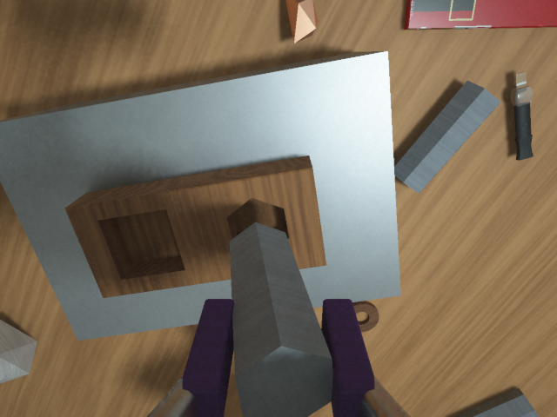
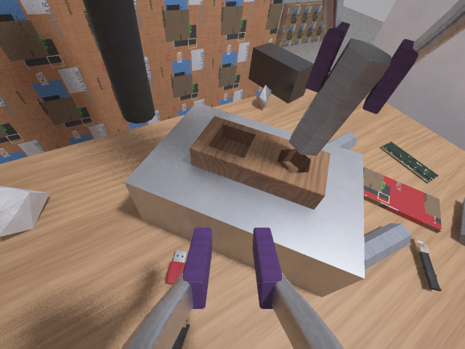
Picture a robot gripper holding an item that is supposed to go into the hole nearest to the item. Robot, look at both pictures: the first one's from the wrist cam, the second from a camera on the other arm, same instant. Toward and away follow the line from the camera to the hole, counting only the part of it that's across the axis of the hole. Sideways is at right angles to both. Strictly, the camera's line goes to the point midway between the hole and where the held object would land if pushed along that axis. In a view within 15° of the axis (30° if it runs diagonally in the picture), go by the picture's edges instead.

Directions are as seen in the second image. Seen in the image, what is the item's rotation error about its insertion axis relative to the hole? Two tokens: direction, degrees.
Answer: clockwise 4
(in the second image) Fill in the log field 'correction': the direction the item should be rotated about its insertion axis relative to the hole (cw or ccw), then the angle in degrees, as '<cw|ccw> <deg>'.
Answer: ccw 4
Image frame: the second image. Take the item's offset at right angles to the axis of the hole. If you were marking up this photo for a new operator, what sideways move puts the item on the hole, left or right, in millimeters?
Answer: Left, 2 mm
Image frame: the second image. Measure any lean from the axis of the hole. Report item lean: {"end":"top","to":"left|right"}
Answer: {"end":"top","to":"right"}
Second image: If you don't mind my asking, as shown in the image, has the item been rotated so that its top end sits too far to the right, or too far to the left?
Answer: Its top end sits 8° too far to the right.
